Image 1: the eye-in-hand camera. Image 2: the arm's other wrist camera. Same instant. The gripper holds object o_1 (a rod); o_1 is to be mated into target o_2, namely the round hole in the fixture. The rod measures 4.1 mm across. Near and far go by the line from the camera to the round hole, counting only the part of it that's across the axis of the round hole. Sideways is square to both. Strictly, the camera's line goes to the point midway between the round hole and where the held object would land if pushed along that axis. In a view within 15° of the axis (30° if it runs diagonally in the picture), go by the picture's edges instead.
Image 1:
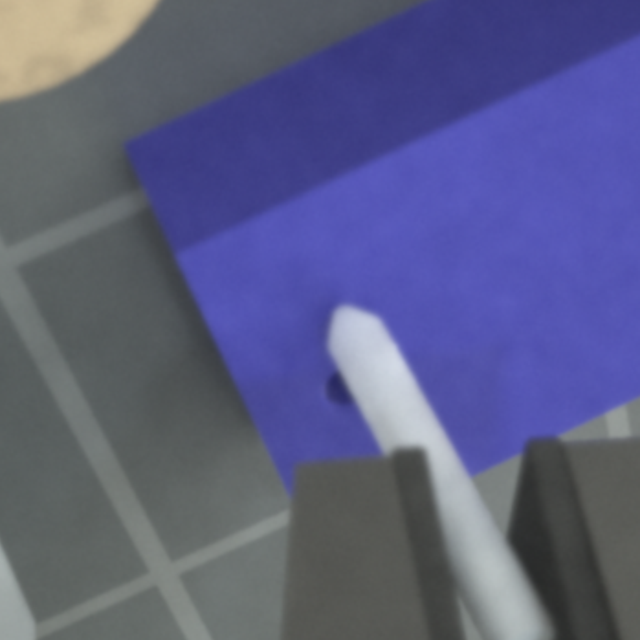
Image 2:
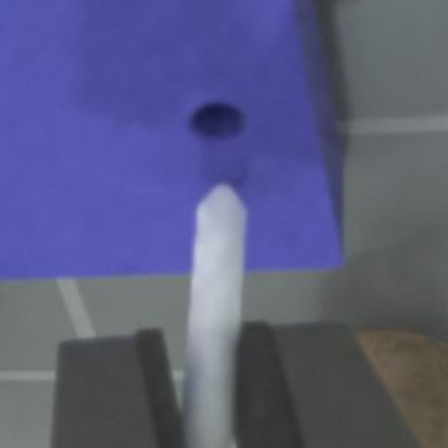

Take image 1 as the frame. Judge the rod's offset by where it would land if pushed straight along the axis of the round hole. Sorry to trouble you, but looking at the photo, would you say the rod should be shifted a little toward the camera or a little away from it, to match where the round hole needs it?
away

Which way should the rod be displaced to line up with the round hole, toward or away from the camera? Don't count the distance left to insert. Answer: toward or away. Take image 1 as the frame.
away
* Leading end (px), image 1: (342, 312)
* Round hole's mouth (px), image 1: (355, 386)
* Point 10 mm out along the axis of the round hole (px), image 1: (409, 487)
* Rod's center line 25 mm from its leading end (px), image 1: (495, 591)
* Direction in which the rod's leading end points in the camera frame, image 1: [-0.32, -0.64, 0.70]
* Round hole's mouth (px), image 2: (219, 124)
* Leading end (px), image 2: (223, 189)
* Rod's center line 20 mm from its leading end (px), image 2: (209, 386)
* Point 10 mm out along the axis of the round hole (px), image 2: (211, 219)
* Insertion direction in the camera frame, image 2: [0.16, -0.76, 0.63]
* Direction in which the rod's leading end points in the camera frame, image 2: [0.16, -0.76, 0.63]
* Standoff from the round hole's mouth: 0 mm
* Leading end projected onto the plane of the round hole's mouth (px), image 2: (223, 188)
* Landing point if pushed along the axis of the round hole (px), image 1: (342, 311)

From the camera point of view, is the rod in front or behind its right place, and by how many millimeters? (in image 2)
Behind, 8 mm
